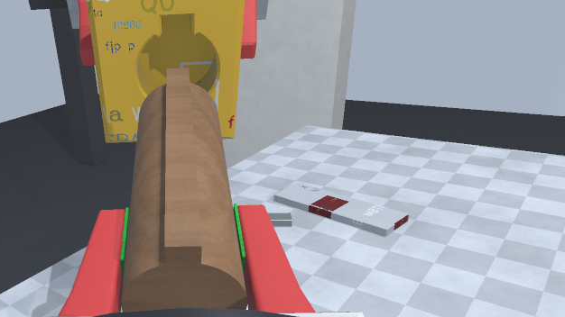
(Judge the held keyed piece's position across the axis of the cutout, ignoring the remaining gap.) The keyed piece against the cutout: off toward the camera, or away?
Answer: away

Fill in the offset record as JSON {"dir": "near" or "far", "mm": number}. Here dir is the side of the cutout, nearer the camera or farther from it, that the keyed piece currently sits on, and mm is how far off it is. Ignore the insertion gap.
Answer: {"dir": "far", "mm": 3.6}
